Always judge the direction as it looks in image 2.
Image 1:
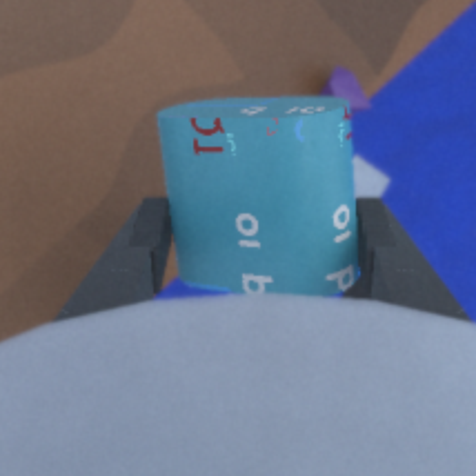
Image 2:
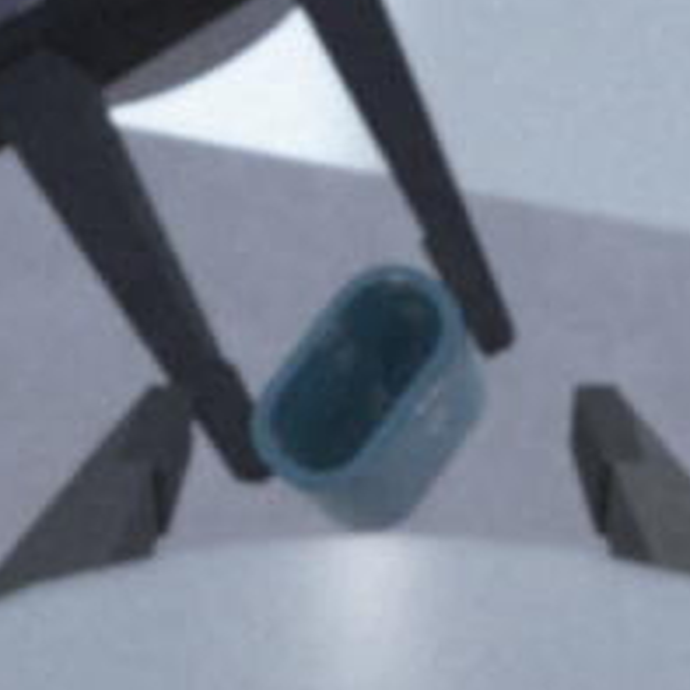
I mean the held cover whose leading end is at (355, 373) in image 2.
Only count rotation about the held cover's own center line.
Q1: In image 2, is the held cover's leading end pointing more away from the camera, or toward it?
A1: Toward
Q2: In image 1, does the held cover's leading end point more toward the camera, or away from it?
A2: Away
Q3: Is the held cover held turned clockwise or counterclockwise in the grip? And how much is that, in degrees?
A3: 28° counterclockwise
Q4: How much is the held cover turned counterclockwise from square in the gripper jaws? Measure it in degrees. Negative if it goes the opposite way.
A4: 28
